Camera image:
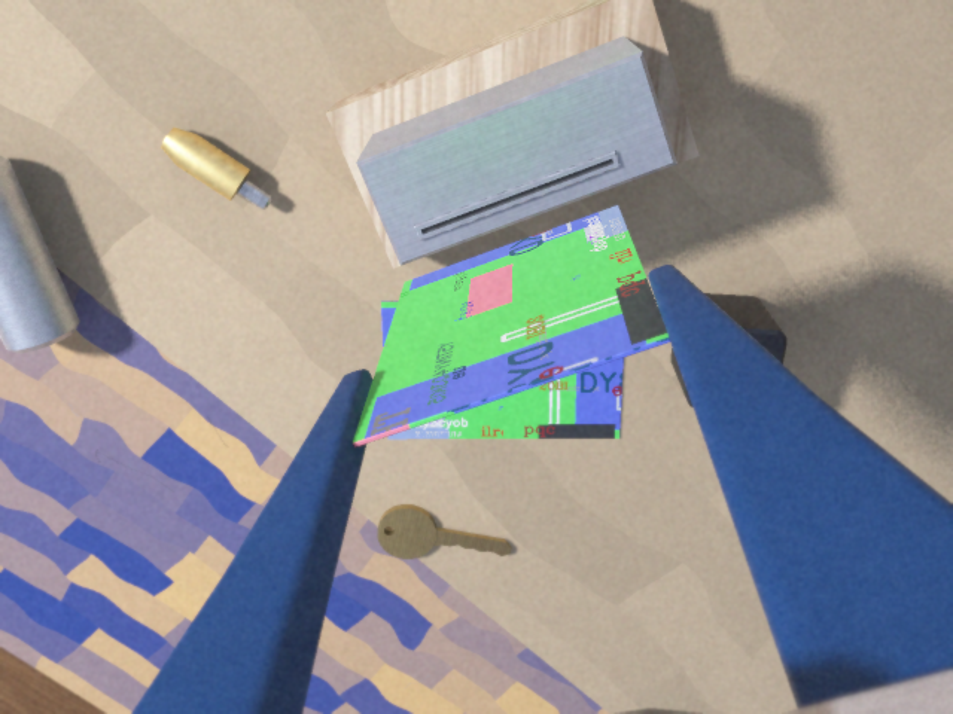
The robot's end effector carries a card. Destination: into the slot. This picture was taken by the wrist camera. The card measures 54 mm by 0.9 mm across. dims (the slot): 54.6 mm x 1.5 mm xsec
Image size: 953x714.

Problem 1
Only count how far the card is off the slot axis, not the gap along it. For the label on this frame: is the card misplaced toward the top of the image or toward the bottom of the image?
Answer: Bottom
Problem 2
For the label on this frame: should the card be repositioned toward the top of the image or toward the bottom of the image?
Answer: Top
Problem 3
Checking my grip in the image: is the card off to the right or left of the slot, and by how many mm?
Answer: Left, 2.1 mm
